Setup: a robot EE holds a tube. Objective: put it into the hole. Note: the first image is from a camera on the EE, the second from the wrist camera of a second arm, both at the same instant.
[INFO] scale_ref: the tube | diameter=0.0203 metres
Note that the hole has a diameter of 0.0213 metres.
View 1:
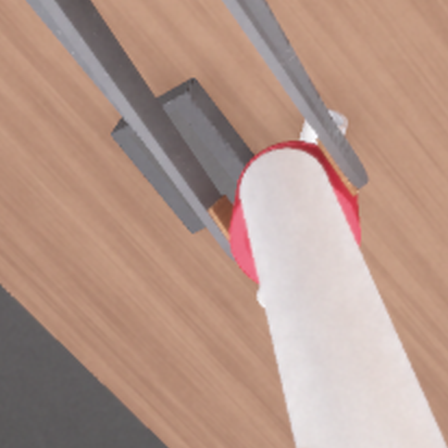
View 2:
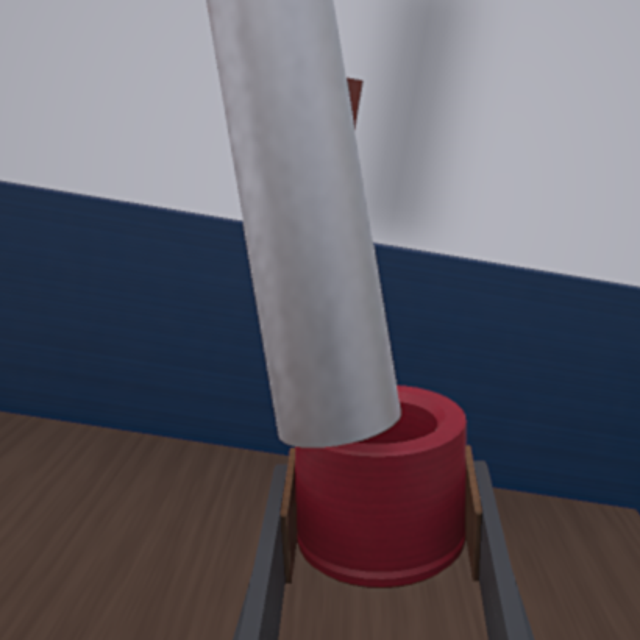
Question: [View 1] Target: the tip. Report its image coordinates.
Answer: (284,189)
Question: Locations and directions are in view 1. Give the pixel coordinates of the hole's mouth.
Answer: (295,237)
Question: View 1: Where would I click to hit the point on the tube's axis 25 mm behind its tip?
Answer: (299,236)
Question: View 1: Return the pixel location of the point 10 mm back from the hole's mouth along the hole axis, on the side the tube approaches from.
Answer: (294,257)
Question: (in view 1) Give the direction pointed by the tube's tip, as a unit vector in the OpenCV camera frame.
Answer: [-0.21, -0.29, 0.93]
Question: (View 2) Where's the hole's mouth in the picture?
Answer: (379,415)
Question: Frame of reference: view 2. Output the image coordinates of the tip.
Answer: (340,422)
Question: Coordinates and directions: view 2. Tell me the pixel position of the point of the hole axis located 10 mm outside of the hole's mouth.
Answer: (379,362)
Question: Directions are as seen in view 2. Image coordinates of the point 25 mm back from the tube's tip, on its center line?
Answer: (315,273)
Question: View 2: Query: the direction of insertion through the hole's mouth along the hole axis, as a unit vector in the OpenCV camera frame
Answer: [0.01, 1.00, 0.09]
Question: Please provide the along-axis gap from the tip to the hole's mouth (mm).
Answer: 4
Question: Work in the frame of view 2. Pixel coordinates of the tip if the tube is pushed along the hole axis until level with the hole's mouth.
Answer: (340,448)
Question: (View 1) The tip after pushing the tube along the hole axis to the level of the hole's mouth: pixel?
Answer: (284,181)
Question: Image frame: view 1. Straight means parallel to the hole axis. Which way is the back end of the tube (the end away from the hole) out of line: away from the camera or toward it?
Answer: Toward it
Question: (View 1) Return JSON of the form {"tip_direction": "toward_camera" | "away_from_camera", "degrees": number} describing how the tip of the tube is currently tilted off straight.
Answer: {"tip_direction": "away_from_camera", "degrees": 2}
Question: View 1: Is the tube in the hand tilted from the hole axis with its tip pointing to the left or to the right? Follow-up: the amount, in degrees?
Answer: 9° left
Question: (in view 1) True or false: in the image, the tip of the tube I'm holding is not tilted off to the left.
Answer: False
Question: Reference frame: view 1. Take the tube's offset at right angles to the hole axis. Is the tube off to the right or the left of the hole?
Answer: It's off to the left.
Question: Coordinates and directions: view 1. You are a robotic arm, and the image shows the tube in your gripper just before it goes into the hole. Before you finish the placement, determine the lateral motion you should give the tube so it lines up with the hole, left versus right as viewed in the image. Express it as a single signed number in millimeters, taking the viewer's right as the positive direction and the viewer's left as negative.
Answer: +3 mm
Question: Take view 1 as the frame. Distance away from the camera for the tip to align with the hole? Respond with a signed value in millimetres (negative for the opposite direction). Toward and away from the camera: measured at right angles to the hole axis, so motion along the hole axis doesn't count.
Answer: 15
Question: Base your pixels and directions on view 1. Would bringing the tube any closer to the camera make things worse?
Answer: Yes
